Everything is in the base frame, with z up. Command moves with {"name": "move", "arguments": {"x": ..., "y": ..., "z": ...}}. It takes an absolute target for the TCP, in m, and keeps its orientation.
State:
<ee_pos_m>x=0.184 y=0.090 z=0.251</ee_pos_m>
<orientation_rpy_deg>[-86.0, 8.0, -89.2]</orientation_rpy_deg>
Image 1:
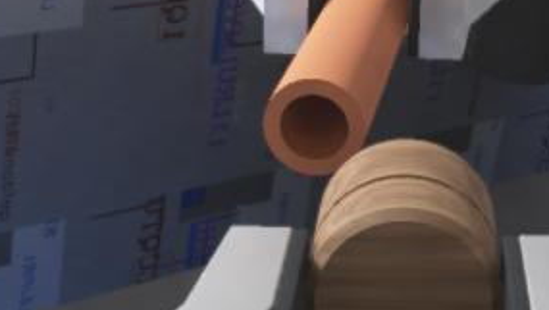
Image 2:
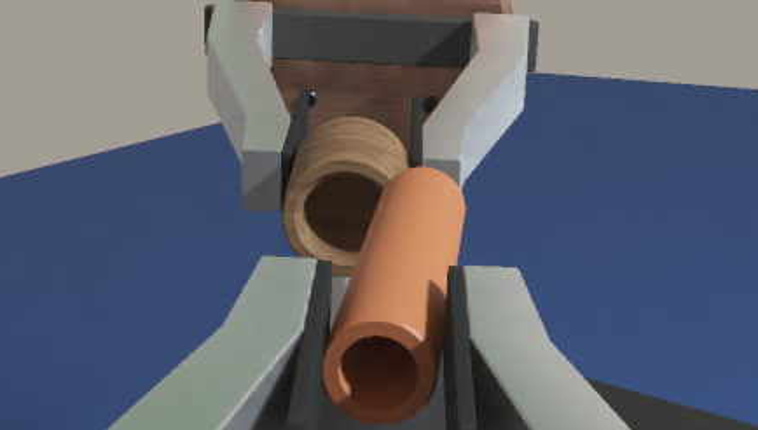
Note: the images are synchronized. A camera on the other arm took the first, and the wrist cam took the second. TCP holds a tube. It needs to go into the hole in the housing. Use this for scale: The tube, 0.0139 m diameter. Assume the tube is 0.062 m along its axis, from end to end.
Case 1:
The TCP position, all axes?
x=0.184 y=0.090 z=0.251
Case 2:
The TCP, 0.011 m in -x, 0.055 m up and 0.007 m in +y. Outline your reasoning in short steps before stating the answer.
Now at x=0.184 y=0.090 z=0.251
Move by x=-0.011 y=0.007 z=0.055
x: 0.184 - 0.011 = 0.173
y: 0.090 + 0.007 = 0.097
z: 0.251 + 0.055 = 0.306
Answer: {"name": "move", "arguments": {"x": 0.173, "y": 0.097, "z": 0.306}}
